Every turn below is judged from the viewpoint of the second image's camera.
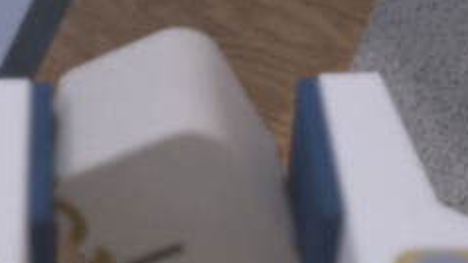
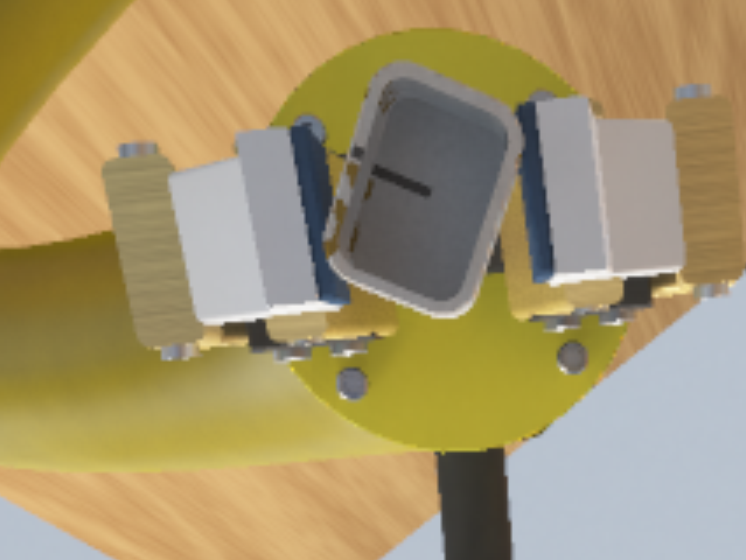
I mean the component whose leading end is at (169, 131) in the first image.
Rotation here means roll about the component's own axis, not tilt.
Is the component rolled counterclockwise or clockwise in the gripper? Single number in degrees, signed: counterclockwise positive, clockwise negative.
-27
